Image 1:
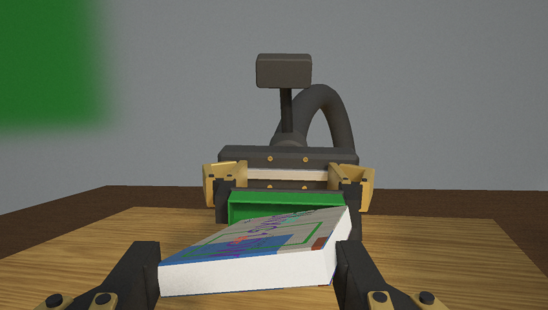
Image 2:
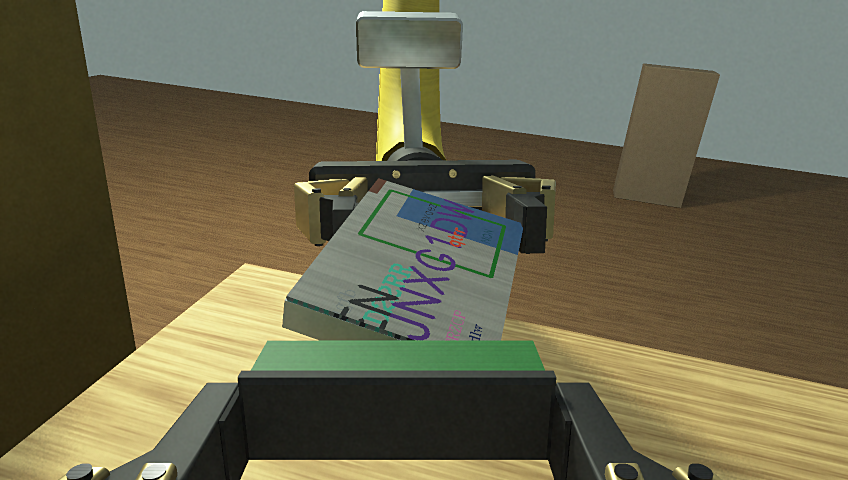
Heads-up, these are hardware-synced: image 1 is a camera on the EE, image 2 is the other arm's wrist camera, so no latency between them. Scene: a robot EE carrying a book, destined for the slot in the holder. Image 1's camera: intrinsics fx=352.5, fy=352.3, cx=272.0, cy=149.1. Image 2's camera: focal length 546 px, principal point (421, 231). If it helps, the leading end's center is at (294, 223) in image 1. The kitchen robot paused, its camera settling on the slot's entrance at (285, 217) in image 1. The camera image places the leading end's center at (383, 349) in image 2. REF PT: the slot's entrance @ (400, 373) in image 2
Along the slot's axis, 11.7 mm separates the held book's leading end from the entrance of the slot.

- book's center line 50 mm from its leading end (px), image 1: (271, 243)
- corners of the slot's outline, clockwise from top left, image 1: (229, 202), (343, 205), (341, 233), (229, 229)
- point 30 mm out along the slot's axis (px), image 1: (285, 239)
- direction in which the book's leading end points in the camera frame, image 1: [0.30, 0.00, 0.95]
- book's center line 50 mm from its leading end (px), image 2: (422, 265)
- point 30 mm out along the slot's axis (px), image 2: (403, 327)
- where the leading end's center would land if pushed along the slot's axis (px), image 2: (381, 368)
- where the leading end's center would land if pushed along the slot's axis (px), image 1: (294, 215)
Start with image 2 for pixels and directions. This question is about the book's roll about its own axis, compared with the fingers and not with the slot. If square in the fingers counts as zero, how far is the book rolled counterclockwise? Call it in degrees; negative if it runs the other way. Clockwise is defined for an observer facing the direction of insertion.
11
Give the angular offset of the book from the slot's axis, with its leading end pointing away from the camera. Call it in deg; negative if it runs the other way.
15
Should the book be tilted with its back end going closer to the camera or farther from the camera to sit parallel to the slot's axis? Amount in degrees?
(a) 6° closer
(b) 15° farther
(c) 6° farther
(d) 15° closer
b
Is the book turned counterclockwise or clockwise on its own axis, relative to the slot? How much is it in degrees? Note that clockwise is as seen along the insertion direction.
counterclockwise, 14°
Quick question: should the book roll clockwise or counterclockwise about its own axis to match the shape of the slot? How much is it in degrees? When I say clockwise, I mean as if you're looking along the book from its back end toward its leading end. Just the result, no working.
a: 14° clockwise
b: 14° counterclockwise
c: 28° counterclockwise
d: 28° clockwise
a
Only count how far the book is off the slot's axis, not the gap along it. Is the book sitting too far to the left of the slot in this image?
Yes
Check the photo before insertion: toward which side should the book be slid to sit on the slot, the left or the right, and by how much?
The right, 6.0 mm
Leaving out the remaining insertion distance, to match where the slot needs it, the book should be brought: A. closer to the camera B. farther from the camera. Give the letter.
B
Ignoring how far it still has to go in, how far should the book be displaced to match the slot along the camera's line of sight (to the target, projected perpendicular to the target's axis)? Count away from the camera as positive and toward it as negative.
+1.0 mm
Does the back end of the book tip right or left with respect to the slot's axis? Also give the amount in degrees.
right, 13°
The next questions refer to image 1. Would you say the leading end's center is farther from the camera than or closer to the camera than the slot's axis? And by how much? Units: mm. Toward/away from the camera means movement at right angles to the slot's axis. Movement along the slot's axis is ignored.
closer, 1.6 mm
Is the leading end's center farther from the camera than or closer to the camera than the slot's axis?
closer
